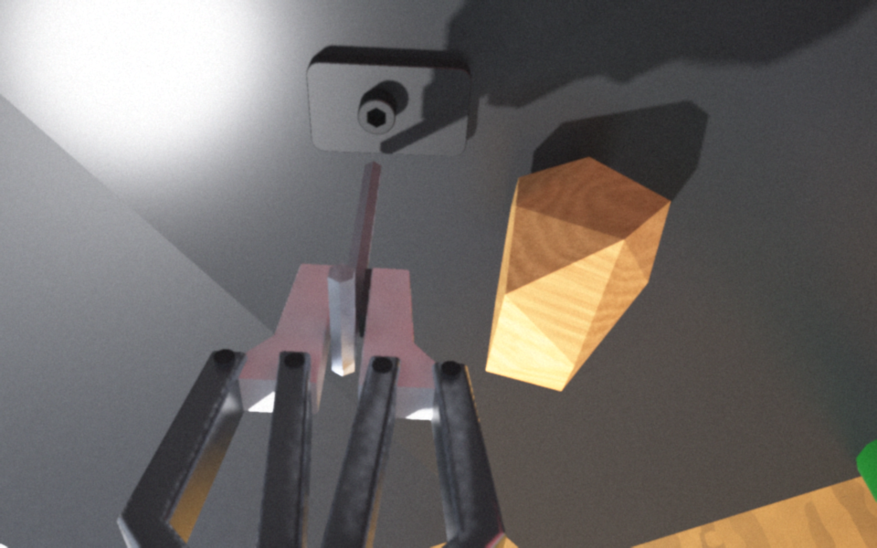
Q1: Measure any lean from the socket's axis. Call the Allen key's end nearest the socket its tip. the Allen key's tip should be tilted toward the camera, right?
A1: no
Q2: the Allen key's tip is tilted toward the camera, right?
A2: yes
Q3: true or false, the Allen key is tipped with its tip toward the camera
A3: true
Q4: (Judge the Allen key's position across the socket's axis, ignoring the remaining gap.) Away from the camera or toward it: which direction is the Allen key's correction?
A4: Toward the camera.
